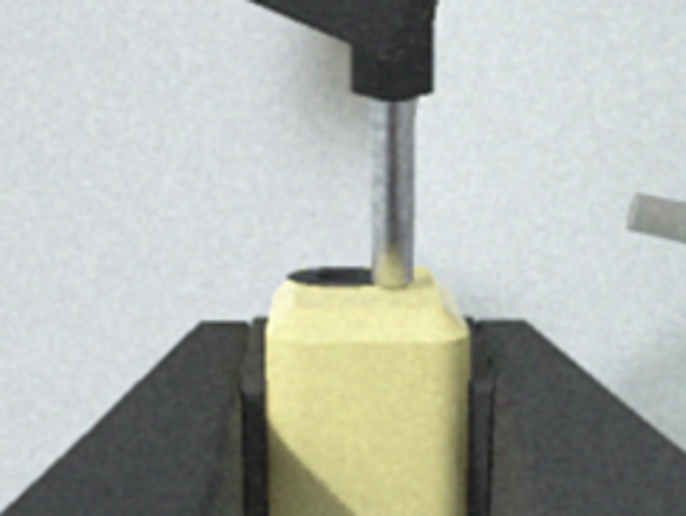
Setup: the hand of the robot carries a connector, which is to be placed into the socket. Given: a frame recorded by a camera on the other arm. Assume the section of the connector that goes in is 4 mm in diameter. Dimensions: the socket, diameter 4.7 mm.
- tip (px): (392, 285)
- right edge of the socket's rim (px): (365, 276)
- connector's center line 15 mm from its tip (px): (392, 124)
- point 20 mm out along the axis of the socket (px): (340, 66)
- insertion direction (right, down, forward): [-0.01, 0.98, 0.17]
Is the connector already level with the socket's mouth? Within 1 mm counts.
yes
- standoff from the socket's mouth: 0 mm
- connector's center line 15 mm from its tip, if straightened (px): (393, 121)
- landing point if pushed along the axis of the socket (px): (392, 288)
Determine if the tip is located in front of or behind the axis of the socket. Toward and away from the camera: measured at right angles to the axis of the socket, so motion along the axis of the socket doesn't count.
in front
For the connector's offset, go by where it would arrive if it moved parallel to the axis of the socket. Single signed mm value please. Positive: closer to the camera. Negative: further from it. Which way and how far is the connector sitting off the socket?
6
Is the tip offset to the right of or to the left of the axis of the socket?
right
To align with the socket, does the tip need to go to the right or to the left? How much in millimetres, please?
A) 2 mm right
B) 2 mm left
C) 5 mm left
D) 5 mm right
C
